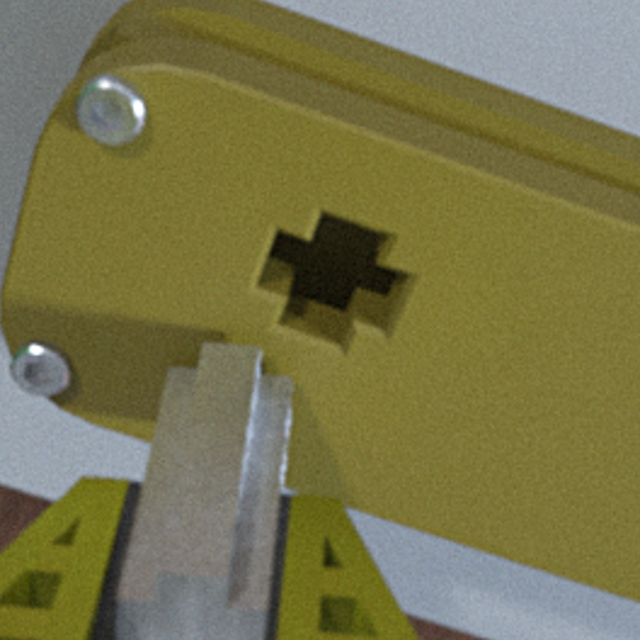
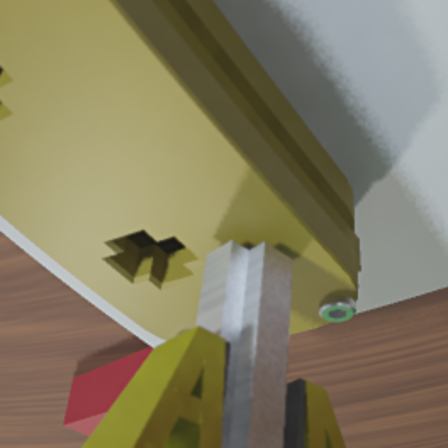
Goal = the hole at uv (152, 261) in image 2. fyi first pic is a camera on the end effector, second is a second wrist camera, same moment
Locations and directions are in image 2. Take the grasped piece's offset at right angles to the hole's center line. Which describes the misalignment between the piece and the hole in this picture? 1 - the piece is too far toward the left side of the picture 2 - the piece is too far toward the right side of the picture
2
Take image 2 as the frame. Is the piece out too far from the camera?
No
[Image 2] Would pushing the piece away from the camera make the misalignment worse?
No
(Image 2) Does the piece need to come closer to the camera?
No.
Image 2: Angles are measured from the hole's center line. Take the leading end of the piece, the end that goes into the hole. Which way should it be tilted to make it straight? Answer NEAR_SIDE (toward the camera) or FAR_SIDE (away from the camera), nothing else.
NEAR_SIDE
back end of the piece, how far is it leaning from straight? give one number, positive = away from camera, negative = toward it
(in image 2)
-2.1°
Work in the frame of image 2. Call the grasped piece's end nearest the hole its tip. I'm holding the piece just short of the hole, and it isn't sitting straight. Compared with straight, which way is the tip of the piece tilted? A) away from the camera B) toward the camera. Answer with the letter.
A
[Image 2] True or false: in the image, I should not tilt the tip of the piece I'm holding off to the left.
False
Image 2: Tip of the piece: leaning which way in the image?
Right
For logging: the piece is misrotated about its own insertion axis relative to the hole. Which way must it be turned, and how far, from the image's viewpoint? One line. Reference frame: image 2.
clockwise 15.0 degrees
